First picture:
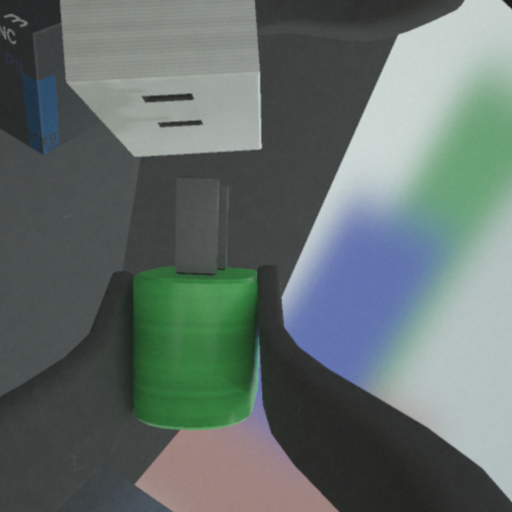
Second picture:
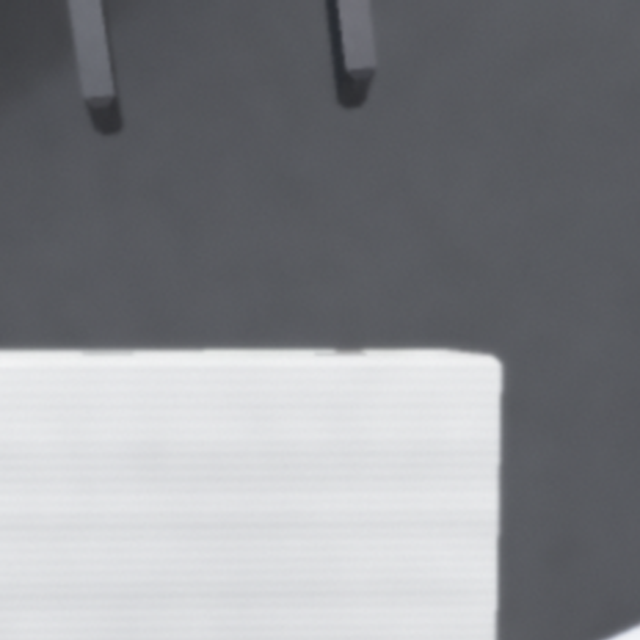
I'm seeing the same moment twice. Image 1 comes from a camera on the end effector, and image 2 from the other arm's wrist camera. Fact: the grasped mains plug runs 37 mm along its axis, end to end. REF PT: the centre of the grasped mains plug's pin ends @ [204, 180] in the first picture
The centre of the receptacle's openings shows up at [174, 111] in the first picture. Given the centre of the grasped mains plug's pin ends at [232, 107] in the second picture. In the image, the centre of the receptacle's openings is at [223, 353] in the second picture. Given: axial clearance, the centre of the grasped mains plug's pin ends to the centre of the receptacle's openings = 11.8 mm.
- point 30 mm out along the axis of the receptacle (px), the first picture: [188, 292]
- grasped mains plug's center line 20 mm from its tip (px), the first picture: [202, 301]
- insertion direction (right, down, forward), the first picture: [-0.07, -1.00, -0.01]
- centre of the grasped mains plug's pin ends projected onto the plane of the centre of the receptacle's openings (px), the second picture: [239, 354]
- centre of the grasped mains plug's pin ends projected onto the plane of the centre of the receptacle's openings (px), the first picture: [199, 108]

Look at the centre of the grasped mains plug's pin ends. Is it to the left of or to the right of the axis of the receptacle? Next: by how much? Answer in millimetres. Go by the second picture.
right, 0.9 mm

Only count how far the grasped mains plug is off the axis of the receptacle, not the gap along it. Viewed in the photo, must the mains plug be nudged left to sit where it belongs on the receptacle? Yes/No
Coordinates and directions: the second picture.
Yes

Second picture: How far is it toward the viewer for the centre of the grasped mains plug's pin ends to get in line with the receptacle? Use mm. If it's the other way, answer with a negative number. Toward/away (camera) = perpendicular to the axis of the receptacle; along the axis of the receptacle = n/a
-4.2

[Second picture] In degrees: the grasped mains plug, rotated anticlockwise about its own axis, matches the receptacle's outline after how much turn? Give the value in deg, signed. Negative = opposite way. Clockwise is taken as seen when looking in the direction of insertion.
-3.1

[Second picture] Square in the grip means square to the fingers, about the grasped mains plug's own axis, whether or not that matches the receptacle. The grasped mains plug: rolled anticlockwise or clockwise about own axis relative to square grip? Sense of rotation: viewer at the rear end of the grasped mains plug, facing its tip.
anticlockwise

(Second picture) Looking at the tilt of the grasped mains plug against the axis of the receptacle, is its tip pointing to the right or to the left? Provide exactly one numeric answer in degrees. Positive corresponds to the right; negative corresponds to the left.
6.4

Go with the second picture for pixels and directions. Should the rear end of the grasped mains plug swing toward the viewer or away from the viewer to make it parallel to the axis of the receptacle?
toward

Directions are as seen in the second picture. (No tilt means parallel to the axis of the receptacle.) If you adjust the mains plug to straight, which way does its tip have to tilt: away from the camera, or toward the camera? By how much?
Away from the camera, 6.3 degrees
